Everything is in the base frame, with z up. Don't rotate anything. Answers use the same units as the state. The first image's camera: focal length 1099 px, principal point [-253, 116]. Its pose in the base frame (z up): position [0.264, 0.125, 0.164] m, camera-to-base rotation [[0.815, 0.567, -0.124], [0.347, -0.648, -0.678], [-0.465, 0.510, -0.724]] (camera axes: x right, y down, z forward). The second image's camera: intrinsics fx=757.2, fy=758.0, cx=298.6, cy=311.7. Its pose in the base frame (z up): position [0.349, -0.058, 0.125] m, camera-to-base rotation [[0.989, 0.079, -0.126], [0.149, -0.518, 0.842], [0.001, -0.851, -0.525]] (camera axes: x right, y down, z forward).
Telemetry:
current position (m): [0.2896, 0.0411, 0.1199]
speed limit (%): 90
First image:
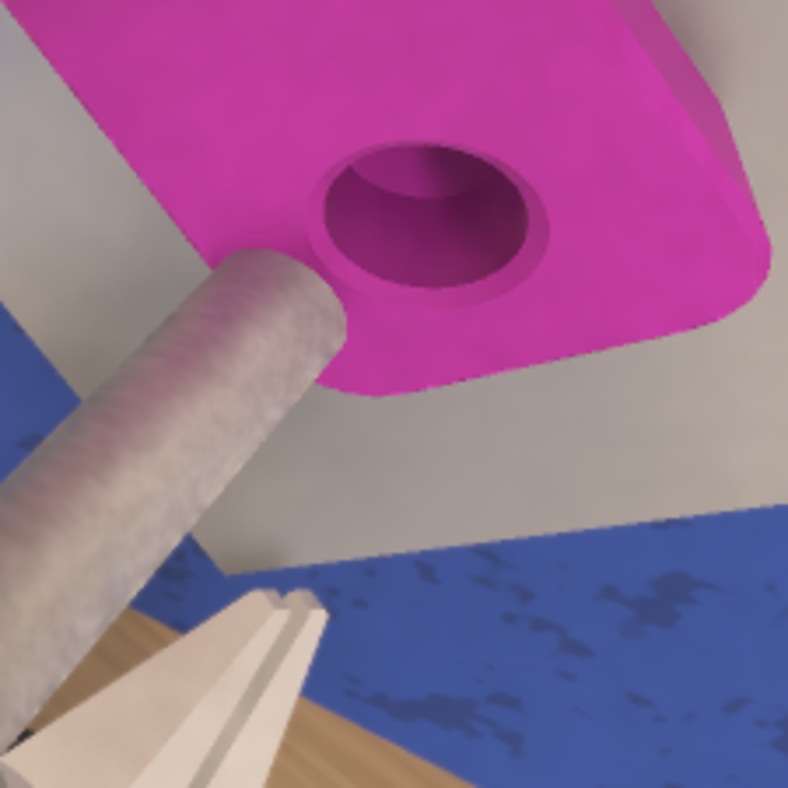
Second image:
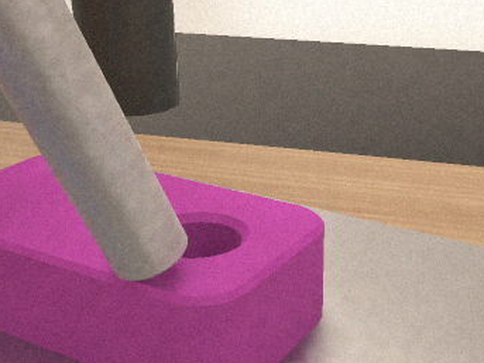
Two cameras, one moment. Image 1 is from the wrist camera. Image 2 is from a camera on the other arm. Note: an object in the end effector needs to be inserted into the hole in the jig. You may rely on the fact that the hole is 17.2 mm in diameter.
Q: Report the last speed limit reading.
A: 90%

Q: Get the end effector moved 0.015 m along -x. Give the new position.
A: [0.2746, 0.0411, 0.1199]

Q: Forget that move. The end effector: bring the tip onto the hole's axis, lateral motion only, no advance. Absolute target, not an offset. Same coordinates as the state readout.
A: [0.2933, 0.0558, 0.1199]
